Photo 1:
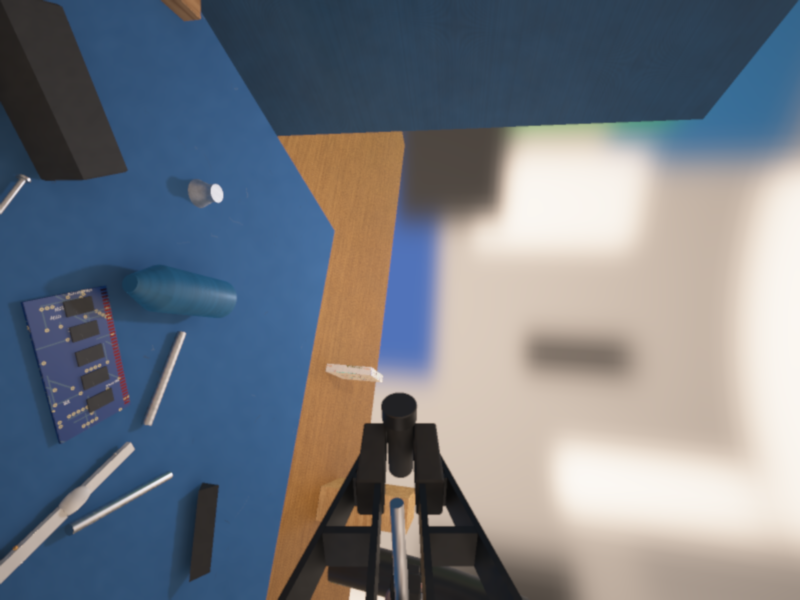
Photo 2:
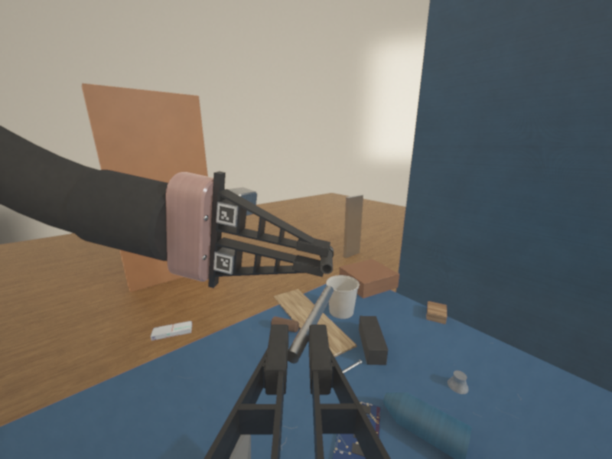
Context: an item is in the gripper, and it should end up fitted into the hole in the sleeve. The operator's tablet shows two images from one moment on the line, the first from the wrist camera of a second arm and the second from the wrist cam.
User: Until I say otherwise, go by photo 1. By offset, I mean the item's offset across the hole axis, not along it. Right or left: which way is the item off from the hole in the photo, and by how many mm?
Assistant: Left, 2.0 mm

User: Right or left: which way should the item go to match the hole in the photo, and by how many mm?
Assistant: Right, 2.0 mm

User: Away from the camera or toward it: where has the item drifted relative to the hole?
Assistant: Away from it

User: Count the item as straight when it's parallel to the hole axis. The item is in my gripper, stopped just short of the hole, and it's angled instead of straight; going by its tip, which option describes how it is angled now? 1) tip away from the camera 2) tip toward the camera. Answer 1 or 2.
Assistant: 1

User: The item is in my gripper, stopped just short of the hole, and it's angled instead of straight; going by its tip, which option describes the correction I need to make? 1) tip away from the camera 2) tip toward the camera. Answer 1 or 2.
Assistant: 2

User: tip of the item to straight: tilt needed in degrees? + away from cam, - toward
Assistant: -16°
